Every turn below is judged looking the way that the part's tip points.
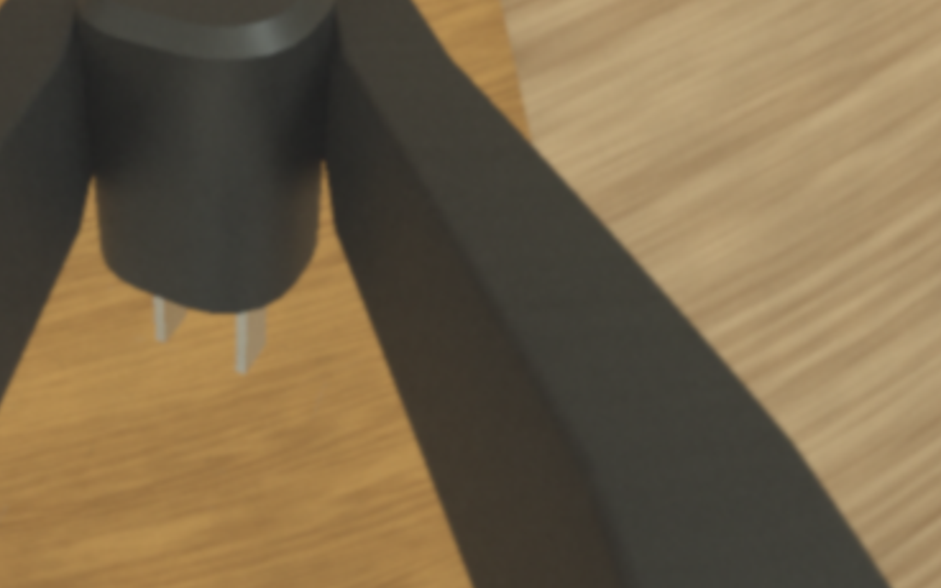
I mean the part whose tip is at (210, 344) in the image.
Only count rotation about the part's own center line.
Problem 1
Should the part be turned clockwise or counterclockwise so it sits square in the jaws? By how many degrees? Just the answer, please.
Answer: counterclockwise, 27 deg

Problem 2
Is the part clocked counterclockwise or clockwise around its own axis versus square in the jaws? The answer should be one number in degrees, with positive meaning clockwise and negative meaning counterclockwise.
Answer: 27
